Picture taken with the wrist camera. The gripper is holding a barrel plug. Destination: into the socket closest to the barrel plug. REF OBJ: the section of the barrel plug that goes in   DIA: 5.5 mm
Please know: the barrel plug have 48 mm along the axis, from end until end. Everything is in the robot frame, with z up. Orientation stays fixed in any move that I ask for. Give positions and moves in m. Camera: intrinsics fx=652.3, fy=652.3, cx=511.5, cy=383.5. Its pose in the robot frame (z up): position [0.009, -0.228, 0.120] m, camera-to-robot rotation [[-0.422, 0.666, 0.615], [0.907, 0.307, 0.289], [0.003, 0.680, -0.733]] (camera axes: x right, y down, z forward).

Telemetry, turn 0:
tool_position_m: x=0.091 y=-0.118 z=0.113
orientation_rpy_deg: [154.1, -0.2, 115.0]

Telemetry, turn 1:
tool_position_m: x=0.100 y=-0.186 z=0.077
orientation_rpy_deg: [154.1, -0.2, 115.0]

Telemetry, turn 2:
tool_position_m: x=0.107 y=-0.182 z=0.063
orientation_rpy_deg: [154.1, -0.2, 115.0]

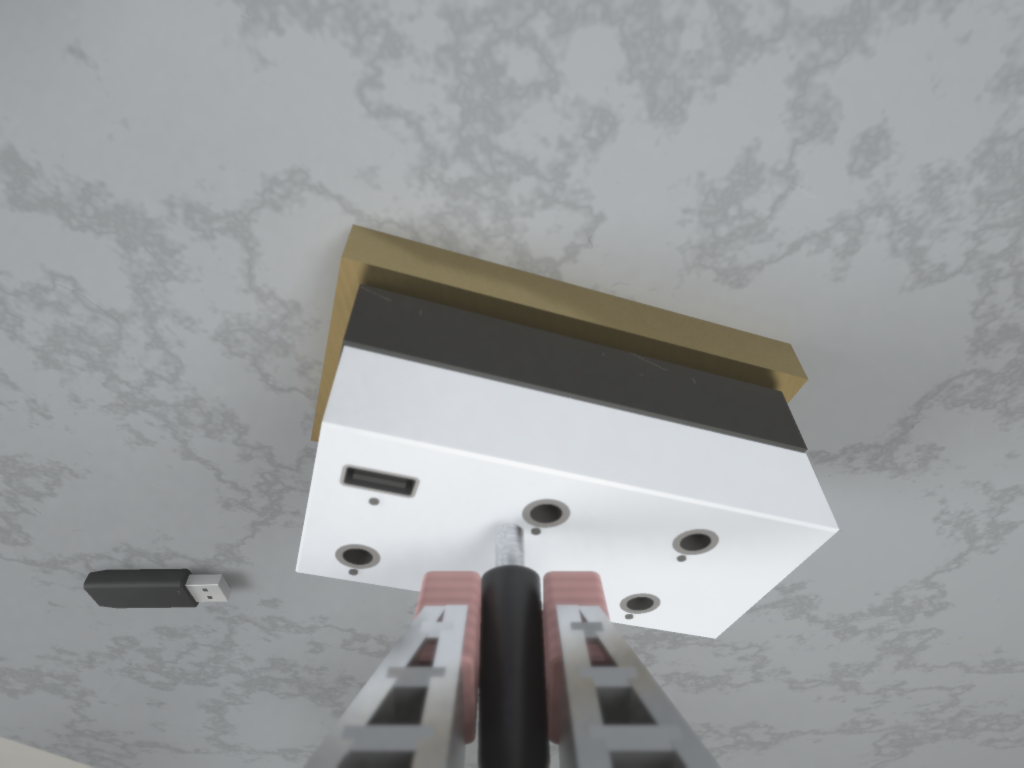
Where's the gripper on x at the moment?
0.107

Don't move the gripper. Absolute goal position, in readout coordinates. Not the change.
x=0.107 y=-0.182 z=0.063

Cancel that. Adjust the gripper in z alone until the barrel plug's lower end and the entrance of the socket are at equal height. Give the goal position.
x=0.107 y=-0.182 z=0.061

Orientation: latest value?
[154.1, -0.2, 115.0]
